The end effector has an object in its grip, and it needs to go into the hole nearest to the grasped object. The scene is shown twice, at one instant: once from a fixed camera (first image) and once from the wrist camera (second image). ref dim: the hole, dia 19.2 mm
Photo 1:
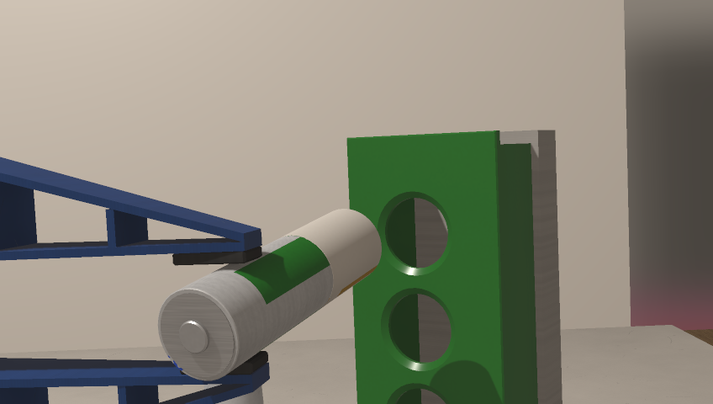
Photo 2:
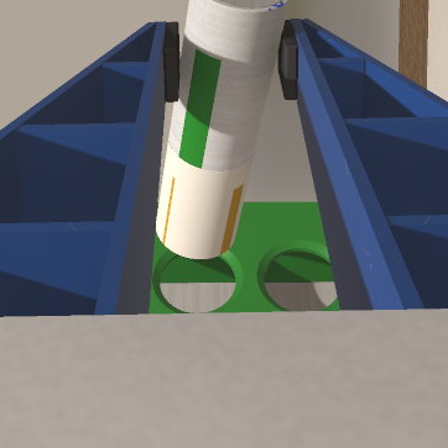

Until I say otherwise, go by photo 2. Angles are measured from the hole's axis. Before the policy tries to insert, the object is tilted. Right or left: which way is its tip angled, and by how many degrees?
Left, 9 degrees

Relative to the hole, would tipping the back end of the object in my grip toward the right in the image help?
No

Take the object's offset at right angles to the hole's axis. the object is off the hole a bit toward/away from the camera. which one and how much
toward, 5 mm

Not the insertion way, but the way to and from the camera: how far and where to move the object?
5 mm farther from the camera

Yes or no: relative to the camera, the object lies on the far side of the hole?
No

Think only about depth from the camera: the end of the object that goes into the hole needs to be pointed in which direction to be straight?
Away from the camera

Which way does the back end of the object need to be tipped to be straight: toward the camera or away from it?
The back end needs to be tipped toward the camera.
